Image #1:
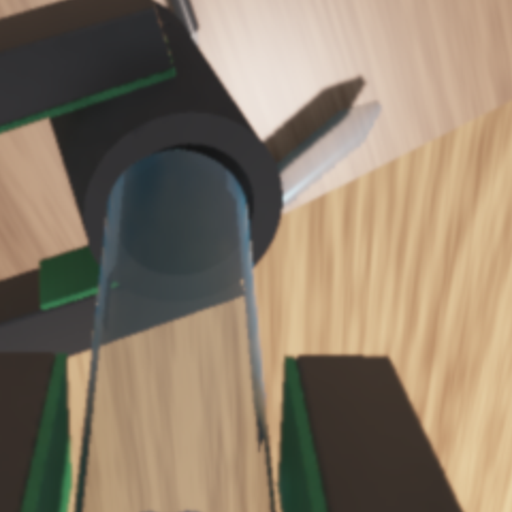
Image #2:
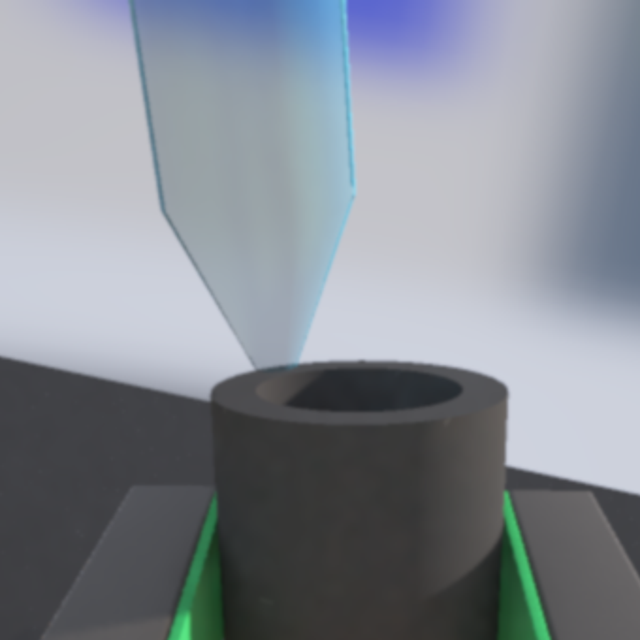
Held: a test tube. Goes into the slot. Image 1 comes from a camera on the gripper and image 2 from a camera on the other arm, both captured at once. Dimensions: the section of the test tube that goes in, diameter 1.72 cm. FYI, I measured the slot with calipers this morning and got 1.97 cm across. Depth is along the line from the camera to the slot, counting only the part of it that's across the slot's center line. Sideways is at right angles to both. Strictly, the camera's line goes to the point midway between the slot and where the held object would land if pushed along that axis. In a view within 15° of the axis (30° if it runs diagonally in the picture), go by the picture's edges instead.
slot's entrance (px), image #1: (185, 211)
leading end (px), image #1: (177, 164)
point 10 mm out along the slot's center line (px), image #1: (200, 244)
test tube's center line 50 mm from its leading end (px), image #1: (175, 372)
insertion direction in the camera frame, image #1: [-0.21, -0.58, 0.79]
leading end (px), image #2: (275, 363)
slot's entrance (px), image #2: (359, 388)
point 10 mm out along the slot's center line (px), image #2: (358, 280)
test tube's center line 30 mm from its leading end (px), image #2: (239, 14)
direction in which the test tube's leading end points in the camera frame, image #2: [0.06, 0.85, 0.53]
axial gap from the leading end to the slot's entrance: 0.2 cm
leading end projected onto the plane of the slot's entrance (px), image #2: (276, 386)
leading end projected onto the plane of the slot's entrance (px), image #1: (174, 158)
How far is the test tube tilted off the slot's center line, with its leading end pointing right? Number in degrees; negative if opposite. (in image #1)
11
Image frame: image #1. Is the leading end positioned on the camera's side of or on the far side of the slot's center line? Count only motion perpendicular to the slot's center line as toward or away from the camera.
camera's side
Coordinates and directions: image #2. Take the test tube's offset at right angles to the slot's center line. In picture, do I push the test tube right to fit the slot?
Yes
